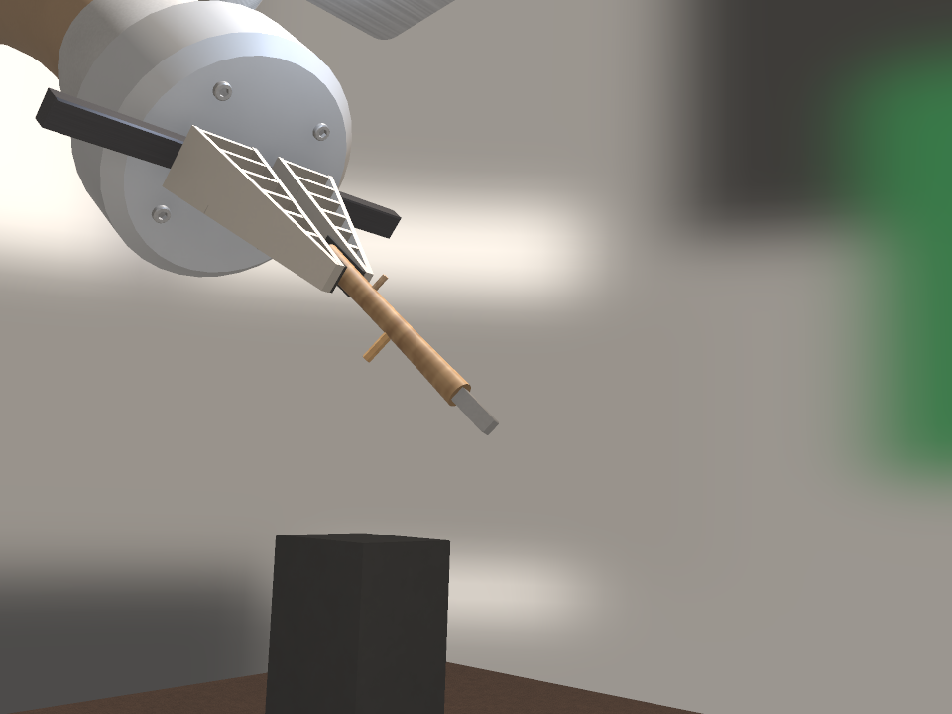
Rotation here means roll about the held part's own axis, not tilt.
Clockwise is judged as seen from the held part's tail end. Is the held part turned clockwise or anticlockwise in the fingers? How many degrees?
Anticlockwise, 16.8°
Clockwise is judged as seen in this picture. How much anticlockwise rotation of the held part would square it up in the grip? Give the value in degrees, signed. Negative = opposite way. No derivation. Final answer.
16.8
